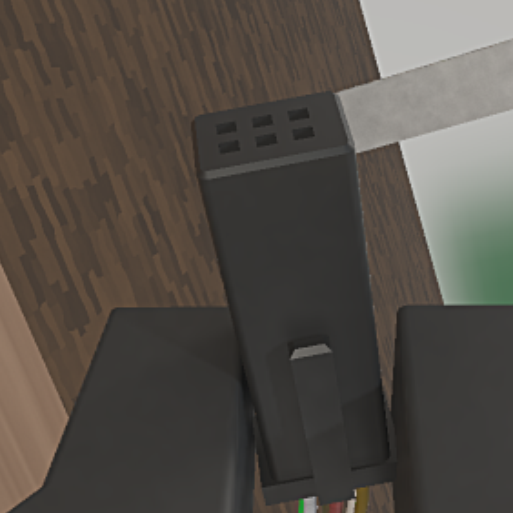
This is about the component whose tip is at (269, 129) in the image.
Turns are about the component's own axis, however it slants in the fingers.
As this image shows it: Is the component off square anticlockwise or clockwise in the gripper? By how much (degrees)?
7.9° anticlockwise
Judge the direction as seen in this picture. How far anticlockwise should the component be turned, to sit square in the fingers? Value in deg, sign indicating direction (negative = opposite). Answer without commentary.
-7.9
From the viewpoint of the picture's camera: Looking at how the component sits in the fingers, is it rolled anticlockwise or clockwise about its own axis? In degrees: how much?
7.9° anticlockwise
